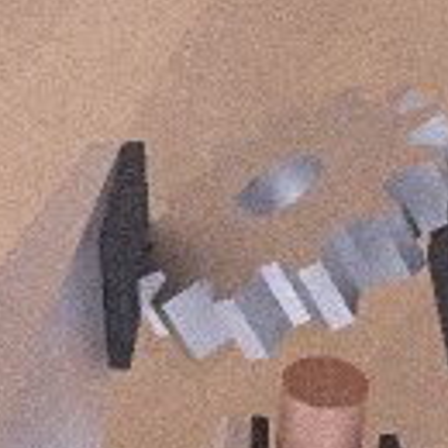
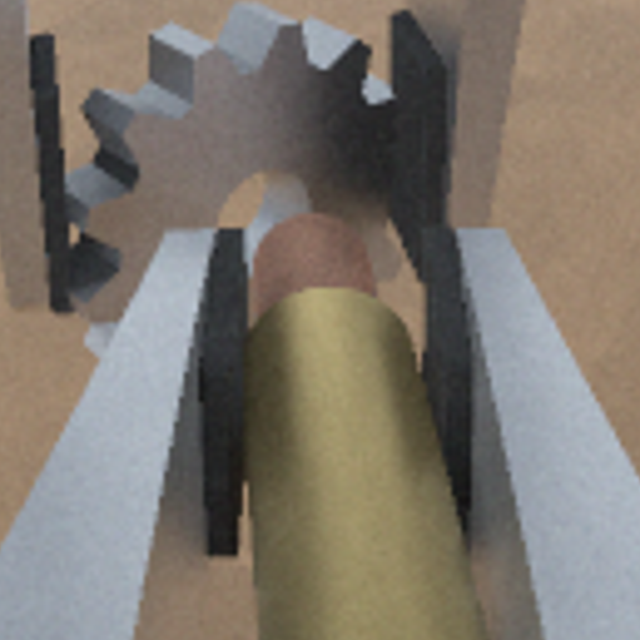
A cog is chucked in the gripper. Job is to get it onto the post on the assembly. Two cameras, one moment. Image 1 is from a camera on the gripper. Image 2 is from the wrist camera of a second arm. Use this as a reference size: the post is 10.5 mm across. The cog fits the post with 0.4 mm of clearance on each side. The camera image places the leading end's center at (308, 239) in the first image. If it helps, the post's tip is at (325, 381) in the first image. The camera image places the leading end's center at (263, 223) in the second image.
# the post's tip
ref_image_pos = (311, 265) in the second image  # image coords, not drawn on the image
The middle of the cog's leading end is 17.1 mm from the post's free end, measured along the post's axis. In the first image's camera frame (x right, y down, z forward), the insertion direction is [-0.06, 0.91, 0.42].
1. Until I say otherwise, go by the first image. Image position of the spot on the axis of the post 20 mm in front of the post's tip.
(341, 235)
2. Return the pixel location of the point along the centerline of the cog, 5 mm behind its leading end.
(288, 205)
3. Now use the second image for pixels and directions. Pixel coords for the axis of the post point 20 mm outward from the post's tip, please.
(296, 175)
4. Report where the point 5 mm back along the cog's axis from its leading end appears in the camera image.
(235, 205)
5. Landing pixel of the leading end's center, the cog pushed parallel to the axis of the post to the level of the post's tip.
(272, 304)
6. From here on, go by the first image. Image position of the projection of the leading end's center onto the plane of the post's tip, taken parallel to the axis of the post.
(296, 361)
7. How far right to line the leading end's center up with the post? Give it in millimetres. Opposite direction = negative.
3.8
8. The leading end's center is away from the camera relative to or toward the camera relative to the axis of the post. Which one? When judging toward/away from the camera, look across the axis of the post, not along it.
Away
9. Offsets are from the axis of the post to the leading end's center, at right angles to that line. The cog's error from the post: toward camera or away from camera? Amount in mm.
Away from camera, 3.4 mm.
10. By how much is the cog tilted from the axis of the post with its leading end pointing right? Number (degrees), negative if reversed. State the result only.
31.5
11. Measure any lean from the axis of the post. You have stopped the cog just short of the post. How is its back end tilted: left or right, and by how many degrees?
Left, 31.5°
